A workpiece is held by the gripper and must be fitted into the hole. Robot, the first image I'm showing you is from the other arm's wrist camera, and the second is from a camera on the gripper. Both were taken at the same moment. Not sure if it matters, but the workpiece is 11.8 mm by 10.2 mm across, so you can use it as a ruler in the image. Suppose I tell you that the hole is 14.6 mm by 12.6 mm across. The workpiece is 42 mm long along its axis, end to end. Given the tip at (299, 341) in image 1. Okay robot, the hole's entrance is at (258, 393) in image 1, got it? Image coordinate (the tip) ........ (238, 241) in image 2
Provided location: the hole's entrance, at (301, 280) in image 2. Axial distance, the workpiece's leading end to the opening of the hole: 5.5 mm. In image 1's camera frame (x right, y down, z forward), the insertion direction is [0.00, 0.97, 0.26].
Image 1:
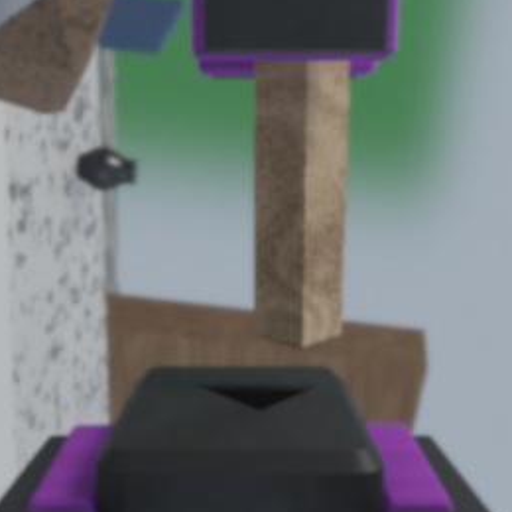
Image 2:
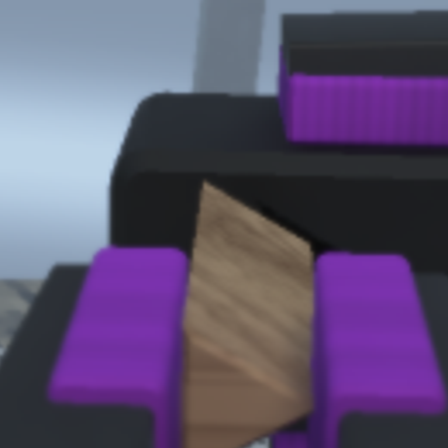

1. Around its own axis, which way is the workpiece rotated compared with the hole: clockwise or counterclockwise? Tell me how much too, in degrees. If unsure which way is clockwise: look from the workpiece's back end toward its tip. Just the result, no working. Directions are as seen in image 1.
0°
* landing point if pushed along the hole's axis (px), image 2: (239, 225)
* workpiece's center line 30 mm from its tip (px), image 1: (303, 99)
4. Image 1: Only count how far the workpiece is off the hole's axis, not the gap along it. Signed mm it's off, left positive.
-5.2 mm
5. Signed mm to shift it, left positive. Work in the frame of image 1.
5.2 mm
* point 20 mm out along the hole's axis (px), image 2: (306, 349)
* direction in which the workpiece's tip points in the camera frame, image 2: [0.01, -0.28, 0.96]
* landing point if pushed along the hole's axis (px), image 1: (298, 382)
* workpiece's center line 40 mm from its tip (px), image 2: (229, 398)
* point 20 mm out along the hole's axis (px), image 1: (259, 231)
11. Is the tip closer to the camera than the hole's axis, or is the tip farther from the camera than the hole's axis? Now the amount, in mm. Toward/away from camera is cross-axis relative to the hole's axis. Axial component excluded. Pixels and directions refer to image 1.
farther, 6.5 mm
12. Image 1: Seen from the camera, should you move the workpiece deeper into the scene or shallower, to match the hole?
Shallower
